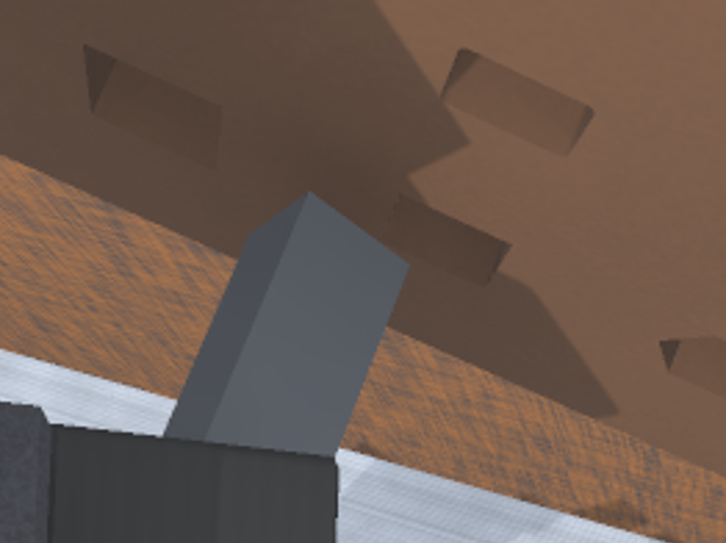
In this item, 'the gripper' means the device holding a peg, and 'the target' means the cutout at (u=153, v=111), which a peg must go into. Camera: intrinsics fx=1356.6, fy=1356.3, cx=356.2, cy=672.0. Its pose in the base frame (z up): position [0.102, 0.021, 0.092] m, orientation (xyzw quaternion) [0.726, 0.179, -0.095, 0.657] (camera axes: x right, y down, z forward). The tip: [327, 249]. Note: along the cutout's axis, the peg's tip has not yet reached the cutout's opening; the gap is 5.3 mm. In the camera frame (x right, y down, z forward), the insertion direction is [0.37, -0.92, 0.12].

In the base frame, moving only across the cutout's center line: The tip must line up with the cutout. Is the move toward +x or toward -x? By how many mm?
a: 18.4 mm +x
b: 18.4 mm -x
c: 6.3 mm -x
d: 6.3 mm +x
b
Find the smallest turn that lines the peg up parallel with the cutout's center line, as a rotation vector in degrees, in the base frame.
[9, -1, 0]
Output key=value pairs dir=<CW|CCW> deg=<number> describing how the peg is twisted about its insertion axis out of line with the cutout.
dir=CW deg=22
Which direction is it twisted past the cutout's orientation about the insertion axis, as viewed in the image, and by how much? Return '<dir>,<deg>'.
clockwise,22
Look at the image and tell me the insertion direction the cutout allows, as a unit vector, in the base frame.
[0.00, 0.00, -1.00]
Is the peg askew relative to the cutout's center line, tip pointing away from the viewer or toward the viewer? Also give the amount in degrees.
away, 9°
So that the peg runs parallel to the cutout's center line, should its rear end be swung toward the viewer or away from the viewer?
away
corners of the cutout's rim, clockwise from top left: [82, 43], [221, 106], [216, 171], [91, 114]
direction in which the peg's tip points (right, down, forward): [0.33, -0.90, 0.28]
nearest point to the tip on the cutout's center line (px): [129, 164]
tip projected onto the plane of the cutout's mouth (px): [350, 195]
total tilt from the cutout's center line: 9°
